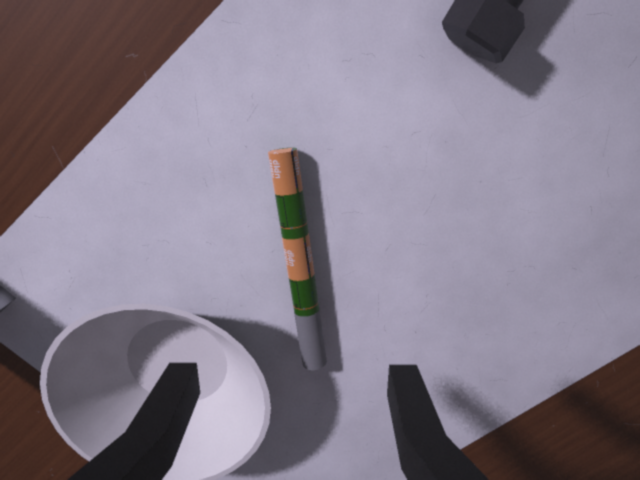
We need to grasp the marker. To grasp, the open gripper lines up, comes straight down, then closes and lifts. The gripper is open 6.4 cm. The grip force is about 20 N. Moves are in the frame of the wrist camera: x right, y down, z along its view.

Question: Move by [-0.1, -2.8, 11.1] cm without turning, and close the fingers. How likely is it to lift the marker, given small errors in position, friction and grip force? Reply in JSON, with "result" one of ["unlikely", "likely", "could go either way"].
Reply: {"result": "could go either way"}

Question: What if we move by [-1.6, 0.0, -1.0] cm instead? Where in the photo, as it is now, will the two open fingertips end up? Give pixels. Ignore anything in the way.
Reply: [138, 388] and [340, 390]

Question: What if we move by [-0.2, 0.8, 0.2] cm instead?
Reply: [193, 399] and [380, 401]

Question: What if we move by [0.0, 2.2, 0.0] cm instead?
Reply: [198, 443] and [387, 446]

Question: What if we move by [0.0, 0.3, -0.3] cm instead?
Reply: [196, 389] and [389, 391]

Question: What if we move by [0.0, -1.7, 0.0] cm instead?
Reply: [198, 327] and [387, 329]

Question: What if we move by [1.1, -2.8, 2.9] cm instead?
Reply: [245, 287] and [403, 288]

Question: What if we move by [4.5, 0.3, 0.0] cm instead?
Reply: [331, 387] and [521, 389]
